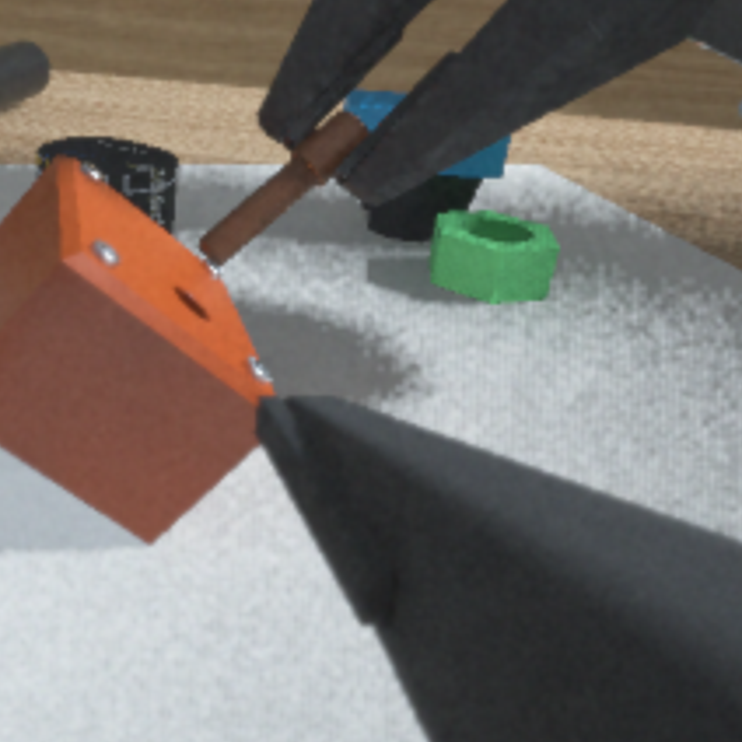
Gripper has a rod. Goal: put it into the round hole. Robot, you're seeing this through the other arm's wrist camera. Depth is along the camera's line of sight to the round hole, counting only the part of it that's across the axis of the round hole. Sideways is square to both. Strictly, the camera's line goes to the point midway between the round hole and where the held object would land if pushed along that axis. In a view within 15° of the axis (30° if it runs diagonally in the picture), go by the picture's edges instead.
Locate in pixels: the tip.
[206, 256]
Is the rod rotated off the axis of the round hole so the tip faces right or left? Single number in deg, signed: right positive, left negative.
-5
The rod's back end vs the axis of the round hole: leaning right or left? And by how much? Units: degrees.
right, 5°
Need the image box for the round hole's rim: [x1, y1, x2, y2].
[173, 285, 210, 320]
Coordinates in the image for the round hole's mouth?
[192, 302]
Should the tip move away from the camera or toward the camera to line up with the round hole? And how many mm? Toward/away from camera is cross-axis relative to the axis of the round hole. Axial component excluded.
Unclear from this view: probably between 36.0 mm toward and 26.0 mm toward. I'd look again from closer, or from another side.
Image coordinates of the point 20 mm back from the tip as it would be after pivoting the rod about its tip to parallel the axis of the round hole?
[283, 176]
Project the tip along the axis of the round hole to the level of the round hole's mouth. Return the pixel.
[203, 259]
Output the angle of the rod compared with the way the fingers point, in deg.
8°
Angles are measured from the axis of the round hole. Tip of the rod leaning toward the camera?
Yes
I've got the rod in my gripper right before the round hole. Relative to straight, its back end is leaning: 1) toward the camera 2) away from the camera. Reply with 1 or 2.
2
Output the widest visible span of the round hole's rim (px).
50 px
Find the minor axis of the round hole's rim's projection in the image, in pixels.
12 px
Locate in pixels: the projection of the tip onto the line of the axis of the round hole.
[195, 298]
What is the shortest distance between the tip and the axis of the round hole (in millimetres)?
30.8 mm
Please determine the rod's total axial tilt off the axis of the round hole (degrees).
18°
